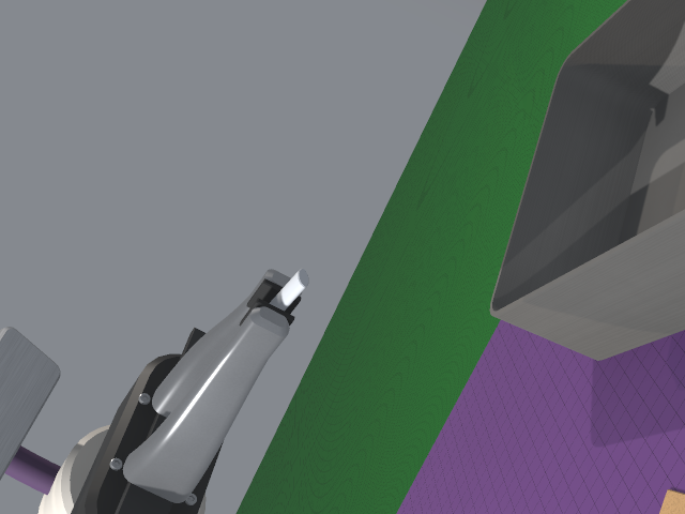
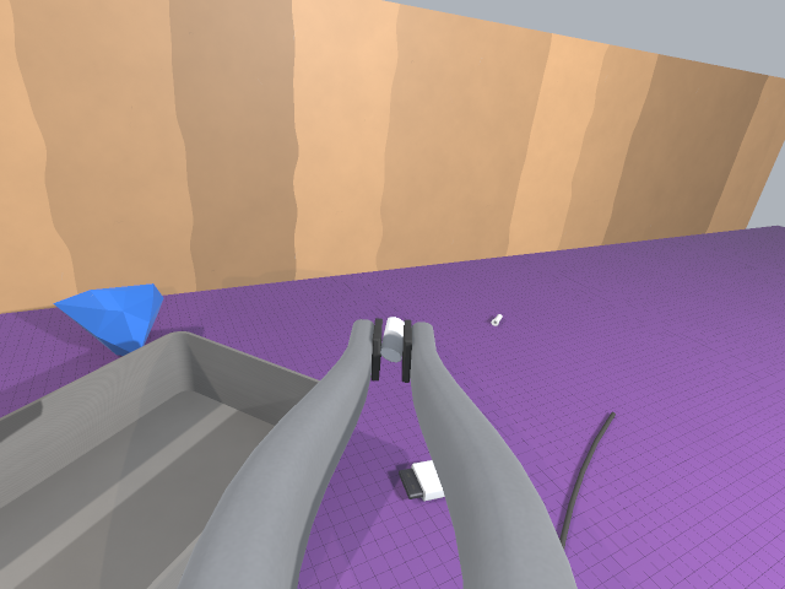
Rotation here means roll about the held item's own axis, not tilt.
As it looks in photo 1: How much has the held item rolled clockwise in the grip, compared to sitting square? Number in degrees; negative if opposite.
-24
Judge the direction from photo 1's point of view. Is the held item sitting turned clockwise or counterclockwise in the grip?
Counterclockwise
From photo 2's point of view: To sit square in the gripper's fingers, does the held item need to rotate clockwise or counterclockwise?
Counterclockwise
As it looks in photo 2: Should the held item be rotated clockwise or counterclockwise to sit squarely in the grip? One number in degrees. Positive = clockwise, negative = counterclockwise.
-24
